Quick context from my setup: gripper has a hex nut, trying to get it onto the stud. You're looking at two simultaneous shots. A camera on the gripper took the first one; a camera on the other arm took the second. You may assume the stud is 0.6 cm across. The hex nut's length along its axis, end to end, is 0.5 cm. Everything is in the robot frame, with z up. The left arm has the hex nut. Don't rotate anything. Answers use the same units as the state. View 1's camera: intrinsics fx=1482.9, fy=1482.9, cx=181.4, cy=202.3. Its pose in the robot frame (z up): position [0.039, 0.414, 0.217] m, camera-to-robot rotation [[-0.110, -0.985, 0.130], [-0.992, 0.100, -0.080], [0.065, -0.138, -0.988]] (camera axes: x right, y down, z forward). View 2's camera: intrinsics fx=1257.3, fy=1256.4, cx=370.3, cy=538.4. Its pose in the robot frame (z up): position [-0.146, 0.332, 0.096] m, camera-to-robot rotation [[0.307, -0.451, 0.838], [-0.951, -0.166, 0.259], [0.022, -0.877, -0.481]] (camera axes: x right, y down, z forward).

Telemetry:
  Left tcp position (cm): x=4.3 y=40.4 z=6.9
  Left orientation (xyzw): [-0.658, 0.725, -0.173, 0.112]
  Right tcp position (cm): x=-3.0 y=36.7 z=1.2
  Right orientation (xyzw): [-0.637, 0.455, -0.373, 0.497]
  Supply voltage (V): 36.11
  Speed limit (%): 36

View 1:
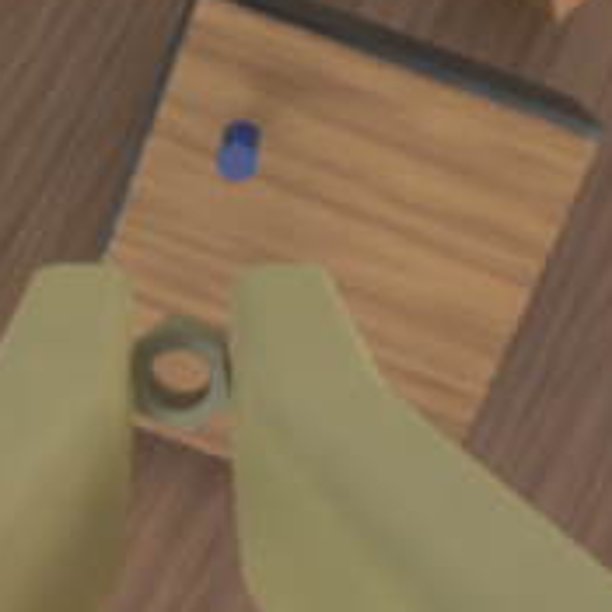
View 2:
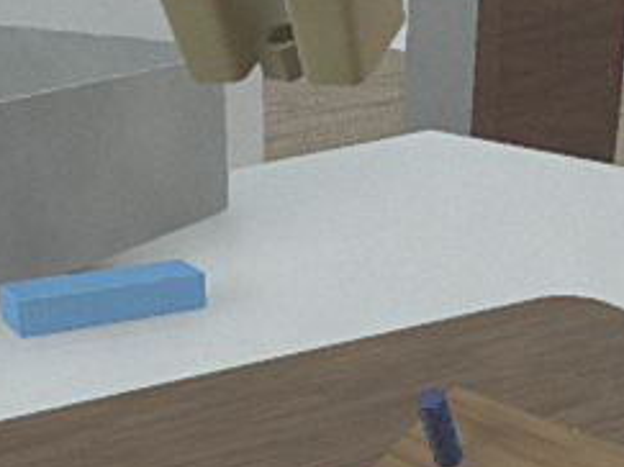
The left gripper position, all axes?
x=4.3 y=40.4 z=6.9
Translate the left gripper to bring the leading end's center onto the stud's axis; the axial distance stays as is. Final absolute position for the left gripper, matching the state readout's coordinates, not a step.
x=4.6 y=40.2 z=7.1
